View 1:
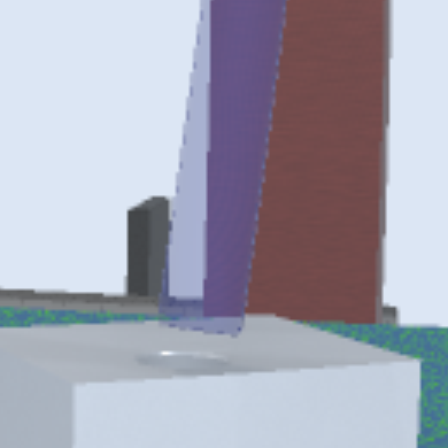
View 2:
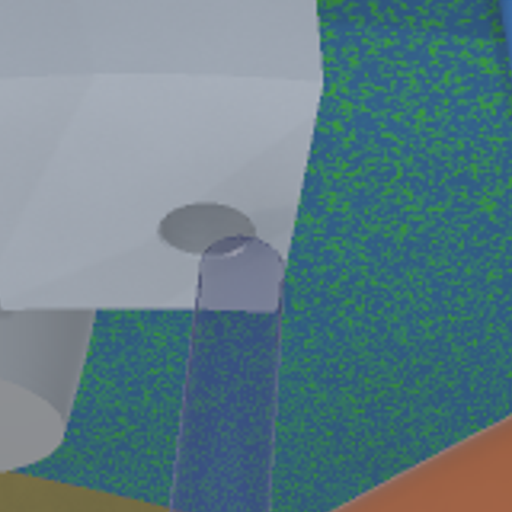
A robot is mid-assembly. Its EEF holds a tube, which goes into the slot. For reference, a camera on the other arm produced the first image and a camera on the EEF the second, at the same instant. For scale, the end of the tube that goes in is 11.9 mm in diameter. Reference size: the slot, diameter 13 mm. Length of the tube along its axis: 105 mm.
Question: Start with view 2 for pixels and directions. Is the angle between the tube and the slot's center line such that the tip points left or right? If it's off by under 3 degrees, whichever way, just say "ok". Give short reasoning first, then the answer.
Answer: Tip at [243, 262]
30 mm back along its center line: [227, 429]
If it were straight, that would be at [242, 449]
The difference has a component of 16.3 px left
At about 7.92 px/mm, that's 16.3 / 7.92 = 2.1 mm
Its tail end leans asin(2.1 / 30) = 4° that way, so its tip points right
Final answer: right
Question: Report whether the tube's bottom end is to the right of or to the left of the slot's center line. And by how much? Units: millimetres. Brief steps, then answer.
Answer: Tip at [243, 262], slot at [206, 232]
Gap along the axis ≈ 5.1 mm
Pushed straight in, it lands at [243, 234]
Its miss has a component of 36.4 px right
Scale that way ≈ 7.02 px/mm
Offset = 36.4 / 7.02 = 5.2 mm
Final answer: 5.2 mm right
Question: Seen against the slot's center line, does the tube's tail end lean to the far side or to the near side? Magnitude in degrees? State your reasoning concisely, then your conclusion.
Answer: If it were straight, the tube would be seen about 55° from end-on
It's seen about 45° from end-on
Its tail end leans 55 - 45 = 10° to the near side, so its tip points to the far side
Final answer: 10 degrees to the near side
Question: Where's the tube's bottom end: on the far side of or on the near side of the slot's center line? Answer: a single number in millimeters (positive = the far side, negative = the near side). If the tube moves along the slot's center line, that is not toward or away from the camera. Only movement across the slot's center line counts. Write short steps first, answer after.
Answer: View 2: tip at [243, 262], slot at [206, 232]
View 1: tip at [198, 330], slot at [182, 359]
Let g be the gap along the axis, d the offset away from view 2's camera, and s the offset to the right in view 2
s ≈ 5.2 mm
In view 2 it looks 4.2 mm out along the axis: 0.8 g + 0.61 d - 0.01 s = 4.2
In view 1 it looks 2.1 mm across the axis (right is positive): -0.88 d + 0.48 s = 2.1
Solving: g = 5.0 mm, d = 0.4 mm
Final answer: +0.4
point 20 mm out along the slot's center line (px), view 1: [186, 219]
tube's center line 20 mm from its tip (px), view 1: [218, 187]
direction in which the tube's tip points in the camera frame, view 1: [-0.14, 0.98, -0.12]
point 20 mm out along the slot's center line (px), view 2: [204, 347]
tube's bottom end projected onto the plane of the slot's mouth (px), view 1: [197, 366]
